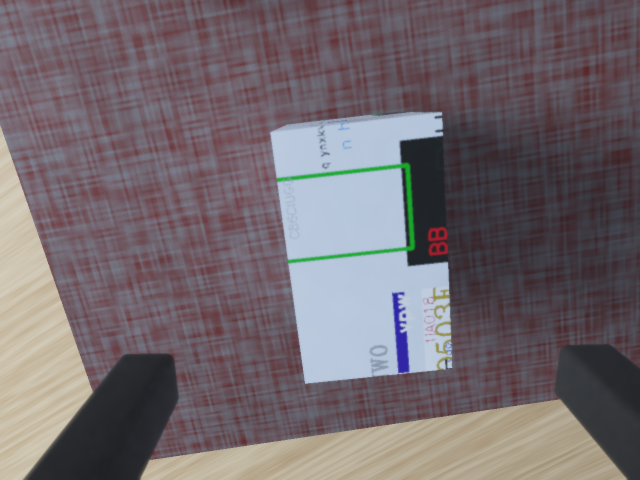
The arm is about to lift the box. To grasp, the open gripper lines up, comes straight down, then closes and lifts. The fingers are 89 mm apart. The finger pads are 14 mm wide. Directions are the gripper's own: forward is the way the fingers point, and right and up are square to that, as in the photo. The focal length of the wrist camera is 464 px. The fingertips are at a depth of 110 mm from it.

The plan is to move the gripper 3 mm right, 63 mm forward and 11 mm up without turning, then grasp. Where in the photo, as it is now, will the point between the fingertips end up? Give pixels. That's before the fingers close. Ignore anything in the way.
[357, 250]

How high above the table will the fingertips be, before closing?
82 mm

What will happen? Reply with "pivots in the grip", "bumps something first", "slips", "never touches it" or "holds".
holds

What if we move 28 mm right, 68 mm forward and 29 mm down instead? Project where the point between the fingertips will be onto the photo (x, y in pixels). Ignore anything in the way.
[418, 341]

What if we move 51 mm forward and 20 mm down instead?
[351, 342]

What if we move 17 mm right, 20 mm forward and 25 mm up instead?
[425, 247]

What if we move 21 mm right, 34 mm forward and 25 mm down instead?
[420, 381]

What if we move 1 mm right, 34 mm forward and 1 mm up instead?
[358, 308]

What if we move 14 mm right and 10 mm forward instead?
[417, 350]

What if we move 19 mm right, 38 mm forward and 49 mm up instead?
[419, 146]

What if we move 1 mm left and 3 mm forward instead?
[361, 365]
